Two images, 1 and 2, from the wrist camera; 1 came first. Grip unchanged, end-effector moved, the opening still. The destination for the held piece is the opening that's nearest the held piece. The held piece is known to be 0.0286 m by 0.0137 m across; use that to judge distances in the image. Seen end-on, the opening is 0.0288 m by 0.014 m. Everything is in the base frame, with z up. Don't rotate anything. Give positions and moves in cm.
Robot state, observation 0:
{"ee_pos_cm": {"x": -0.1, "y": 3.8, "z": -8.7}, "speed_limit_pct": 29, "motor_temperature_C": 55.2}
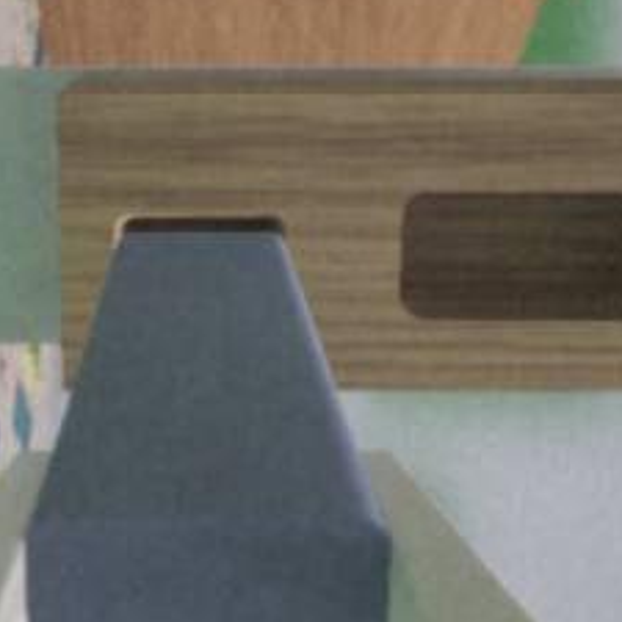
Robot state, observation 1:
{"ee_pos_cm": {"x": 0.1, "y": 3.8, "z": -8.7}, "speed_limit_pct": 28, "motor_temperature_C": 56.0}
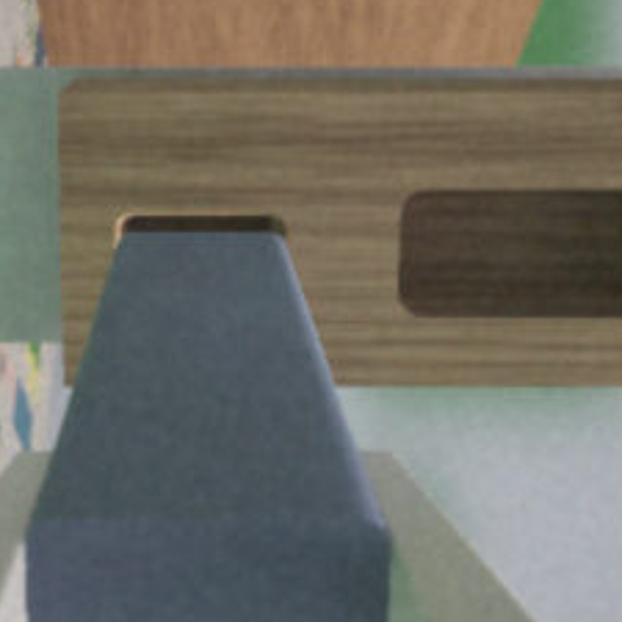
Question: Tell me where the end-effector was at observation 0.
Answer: {"x": -0.1, "y": 3.8, "z": -8.7}

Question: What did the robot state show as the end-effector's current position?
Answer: {"x": 0.1, "y": 3.8, "z": -8.7}
